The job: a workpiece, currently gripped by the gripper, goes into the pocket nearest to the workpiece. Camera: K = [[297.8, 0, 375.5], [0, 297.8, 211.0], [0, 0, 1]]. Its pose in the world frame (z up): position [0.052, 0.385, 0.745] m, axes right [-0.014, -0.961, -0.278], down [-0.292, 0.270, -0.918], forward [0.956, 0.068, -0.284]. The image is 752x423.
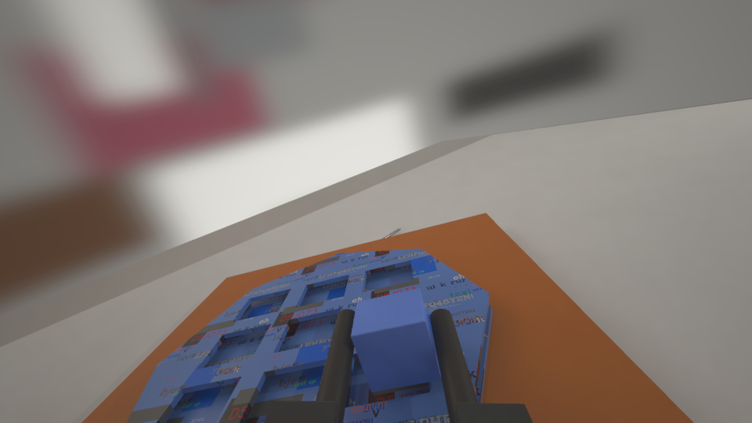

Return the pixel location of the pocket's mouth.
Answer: [386, 370]
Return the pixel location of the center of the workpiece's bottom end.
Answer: [404, 364]
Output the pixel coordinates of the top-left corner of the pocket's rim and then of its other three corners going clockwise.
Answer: [352, 353], [422, 339], [430, 392], [344, 407]
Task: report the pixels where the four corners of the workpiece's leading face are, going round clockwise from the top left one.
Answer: [374, 351], [433, 340], [441, 380], [371, 392]
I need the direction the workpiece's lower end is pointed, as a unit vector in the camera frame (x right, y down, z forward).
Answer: [0.27, 0.92, 0.28]
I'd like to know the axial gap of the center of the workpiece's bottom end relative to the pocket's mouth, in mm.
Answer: 2.3 mm
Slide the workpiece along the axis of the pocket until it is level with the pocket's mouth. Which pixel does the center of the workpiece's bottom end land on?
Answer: [406, 368]
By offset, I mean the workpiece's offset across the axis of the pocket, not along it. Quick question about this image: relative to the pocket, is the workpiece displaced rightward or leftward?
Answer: It's displaced rightward.
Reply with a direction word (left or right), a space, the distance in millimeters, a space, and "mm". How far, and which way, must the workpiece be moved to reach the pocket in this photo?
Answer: left 9.1 mm
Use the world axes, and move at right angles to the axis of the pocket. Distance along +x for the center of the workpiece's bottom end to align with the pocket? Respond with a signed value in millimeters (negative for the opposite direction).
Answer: +1.3
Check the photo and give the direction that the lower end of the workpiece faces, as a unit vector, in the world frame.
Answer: [0.00, 0.00, -1.00]
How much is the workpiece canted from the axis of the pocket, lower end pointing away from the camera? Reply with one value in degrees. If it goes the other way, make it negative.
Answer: 0
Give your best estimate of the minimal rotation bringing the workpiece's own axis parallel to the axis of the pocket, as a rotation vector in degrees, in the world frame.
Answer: [0, 0, 0]
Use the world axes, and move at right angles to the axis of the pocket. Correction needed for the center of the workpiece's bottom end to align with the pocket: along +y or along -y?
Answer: +y
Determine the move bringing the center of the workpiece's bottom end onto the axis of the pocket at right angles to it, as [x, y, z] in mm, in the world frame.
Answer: [1.3, 9.5, 0.0]
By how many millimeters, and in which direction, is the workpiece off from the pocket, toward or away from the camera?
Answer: 3.0 mm toward the camera
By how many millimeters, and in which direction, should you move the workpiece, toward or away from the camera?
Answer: 3.0 mm away from the camera
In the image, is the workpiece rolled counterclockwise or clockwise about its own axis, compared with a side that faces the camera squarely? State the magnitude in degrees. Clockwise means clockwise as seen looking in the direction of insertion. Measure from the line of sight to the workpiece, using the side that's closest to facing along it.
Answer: clockwise, 11 deg
